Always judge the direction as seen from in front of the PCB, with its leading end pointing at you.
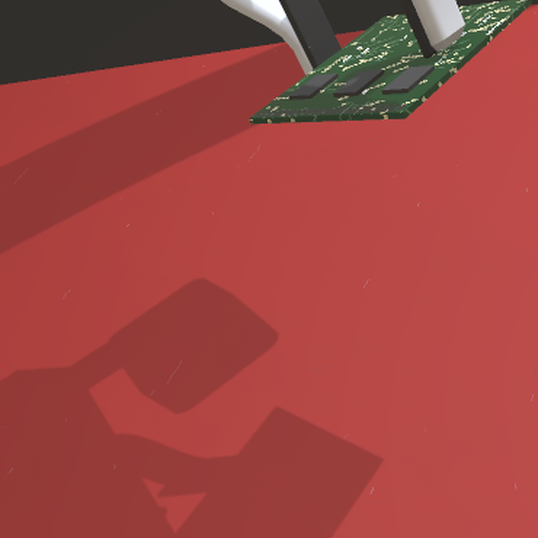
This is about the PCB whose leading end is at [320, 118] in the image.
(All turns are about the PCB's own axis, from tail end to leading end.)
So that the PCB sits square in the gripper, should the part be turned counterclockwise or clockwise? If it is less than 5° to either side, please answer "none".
Counterclockwise
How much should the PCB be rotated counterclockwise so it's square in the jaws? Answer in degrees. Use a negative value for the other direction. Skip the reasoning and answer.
19
